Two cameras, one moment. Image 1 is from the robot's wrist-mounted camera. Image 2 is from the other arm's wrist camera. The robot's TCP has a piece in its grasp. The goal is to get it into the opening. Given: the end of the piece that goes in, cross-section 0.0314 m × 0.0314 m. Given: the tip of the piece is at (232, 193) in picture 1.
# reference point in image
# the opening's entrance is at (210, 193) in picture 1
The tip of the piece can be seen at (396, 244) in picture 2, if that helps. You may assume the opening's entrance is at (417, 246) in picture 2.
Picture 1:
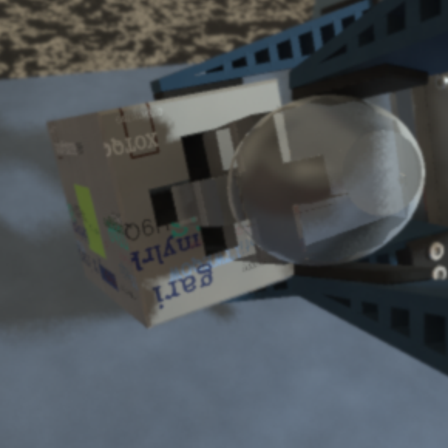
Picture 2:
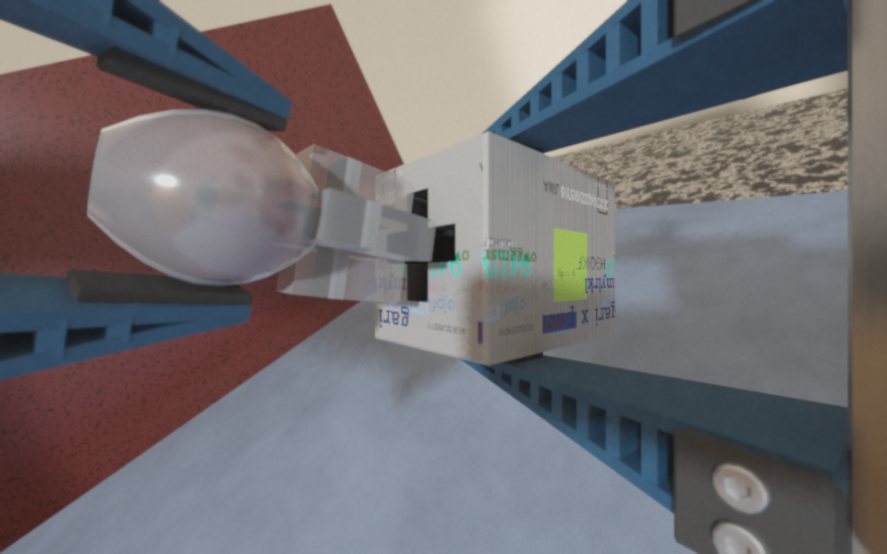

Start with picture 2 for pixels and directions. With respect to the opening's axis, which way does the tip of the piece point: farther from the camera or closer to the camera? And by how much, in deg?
0°
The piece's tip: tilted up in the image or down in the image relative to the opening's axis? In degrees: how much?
7° down
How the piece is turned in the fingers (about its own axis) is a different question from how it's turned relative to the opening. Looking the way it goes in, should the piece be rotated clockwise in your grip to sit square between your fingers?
Yes
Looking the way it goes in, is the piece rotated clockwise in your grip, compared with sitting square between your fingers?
No
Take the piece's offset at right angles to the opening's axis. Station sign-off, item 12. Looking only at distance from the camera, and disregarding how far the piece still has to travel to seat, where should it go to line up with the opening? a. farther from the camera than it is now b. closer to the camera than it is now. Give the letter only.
a
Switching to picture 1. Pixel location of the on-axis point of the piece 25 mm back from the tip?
(282, 186)
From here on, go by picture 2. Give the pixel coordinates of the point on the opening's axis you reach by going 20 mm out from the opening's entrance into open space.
(353, 241)
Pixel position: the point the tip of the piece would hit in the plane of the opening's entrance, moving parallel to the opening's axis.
(422, 245)
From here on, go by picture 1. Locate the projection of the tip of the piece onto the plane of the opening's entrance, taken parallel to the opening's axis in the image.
(217, 191)
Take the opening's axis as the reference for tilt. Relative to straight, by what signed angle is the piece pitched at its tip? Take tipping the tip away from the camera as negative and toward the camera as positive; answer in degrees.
-2°
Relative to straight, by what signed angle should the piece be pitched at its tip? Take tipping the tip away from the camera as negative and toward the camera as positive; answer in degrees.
+2°
